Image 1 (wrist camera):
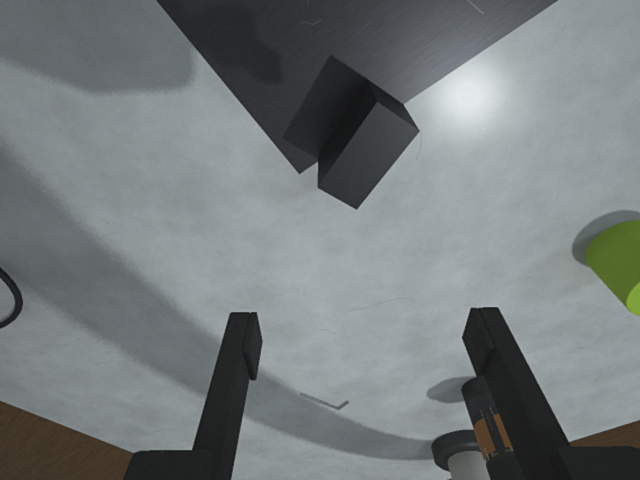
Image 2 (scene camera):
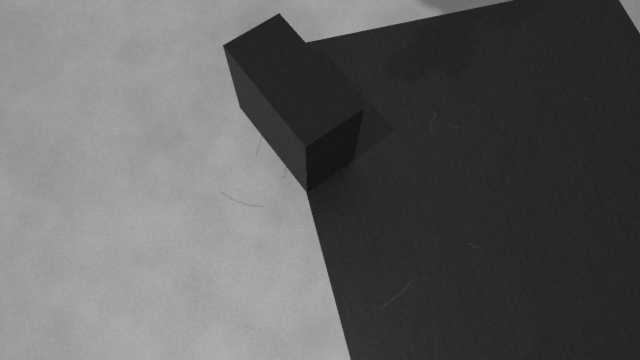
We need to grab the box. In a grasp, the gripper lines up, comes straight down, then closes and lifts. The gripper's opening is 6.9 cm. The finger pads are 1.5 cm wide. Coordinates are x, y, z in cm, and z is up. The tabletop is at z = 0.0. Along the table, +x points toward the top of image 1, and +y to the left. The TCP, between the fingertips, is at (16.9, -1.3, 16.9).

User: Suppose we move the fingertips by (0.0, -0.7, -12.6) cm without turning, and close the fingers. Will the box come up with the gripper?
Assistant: Yes

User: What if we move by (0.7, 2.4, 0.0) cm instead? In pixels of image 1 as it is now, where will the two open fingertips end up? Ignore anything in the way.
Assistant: (185, 311) and (396, 307)

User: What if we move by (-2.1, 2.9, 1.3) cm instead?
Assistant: (175, 396) and (376, 393)

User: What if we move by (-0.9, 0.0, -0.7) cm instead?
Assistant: (264, 327) and (453, 324)

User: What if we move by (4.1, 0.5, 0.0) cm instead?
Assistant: (226, 224) and (482, 218)
